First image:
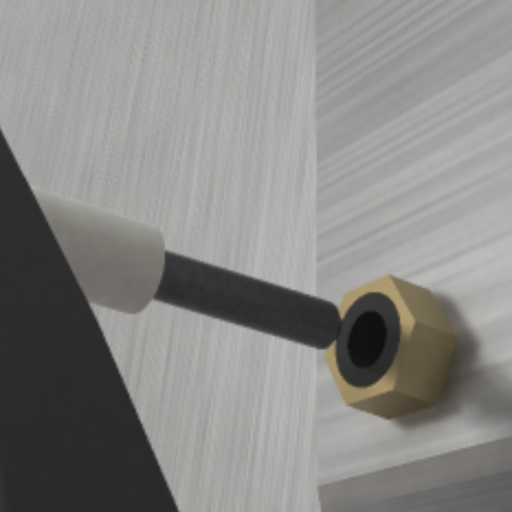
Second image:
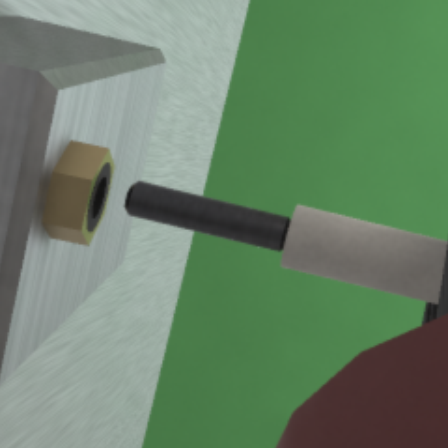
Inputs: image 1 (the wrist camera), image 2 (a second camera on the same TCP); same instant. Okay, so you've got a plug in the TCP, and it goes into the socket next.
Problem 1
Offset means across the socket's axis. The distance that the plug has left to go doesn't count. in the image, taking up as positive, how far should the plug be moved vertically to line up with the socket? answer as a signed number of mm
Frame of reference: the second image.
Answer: -0.7 mm

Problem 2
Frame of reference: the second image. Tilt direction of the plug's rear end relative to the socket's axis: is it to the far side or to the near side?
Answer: near side

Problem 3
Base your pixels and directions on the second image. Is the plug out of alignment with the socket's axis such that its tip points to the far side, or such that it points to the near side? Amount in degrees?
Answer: far side, 3°

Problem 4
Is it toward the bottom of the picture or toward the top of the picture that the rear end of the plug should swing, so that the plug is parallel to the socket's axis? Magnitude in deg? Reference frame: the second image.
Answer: up, 2°
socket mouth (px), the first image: [367, 339]
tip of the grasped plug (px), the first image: [330, 327]
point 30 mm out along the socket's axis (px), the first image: [41, 221]
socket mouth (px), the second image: [98, 197]
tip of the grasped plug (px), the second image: [129, 196]
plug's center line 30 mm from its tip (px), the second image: [394, 260]
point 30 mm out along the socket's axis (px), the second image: [367, 254]
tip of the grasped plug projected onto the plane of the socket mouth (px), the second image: [100, 190]
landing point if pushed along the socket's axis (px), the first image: [361, 338]

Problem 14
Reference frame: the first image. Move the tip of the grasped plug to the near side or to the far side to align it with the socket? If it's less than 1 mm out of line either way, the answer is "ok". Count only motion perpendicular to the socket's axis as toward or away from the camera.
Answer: ok

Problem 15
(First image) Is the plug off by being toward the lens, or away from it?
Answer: Away from the lens, 0.7 mm.
